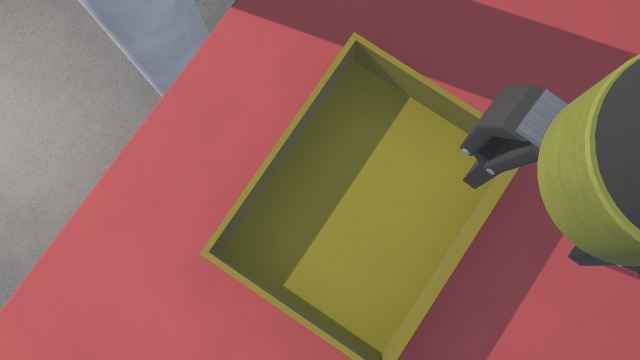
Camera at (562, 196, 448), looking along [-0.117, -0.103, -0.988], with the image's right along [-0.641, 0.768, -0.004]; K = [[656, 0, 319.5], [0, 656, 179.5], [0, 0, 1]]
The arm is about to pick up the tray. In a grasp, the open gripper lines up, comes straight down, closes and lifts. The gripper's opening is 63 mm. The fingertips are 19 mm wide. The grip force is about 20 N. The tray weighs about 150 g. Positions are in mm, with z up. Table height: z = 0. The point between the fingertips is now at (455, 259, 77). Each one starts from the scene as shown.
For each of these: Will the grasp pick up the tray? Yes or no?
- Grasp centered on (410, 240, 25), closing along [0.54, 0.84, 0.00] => No
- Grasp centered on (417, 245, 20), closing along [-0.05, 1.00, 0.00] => No
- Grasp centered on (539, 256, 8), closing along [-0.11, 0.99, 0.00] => Yes
